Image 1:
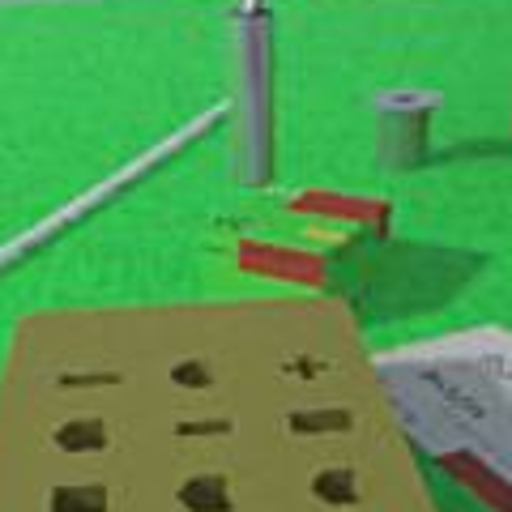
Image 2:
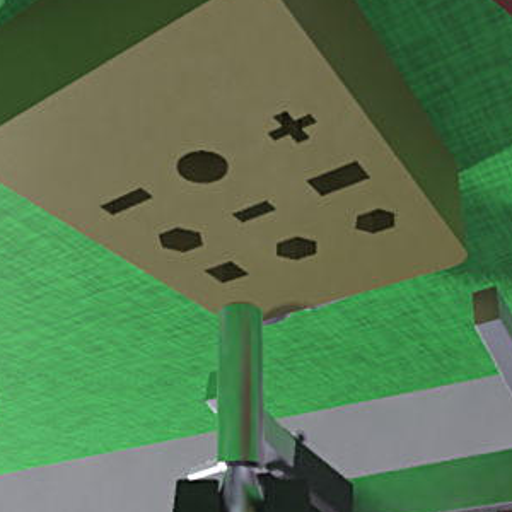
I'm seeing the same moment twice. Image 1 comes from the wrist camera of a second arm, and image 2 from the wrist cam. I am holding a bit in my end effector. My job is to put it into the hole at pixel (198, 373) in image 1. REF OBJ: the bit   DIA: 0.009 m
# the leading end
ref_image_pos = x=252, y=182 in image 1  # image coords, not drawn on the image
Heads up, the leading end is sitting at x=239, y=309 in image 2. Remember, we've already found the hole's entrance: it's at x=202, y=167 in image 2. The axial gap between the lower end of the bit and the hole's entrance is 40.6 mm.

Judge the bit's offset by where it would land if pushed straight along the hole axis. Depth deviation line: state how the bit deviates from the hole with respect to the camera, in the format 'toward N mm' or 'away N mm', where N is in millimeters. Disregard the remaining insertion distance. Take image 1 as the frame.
away 4.7 mm
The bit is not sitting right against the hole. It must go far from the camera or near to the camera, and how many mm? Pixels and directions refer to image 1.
Near to the camera, by 4.7 mm.
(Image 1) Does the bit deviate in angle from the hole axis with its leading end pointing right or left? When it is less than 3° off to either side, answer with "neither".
neither
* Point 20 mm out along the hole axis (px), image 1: x=194, y=288
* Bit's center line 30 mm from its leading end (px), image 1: x=250, y=23
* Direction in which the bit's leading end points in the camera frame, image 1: [0.05, 0.86, 0.50]
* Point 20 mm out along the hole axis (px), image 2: x=202, y=245
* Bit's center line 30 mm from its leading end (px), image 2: x=241, y=456
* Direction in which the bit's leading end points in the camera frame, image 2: [0.00, -0.96, 0.29]
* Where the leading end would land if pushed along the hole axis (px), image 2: x=238, y=137
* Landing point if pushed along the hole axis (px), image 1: x=254, y=361
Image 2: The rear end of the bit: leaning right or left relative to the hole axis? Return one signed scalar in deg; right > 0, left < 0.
0
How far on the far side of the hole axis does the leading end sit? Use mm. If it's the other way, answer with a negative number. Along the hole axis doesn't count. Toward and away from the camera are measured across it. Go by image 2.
-10.4
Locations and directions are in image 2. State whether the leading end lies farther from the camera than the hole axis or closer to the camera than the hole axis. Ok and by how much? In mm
Closer, 10.4 mm
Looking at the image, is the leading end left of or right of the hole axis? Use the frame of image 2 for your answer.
Right
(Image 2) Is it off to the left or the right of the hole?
right
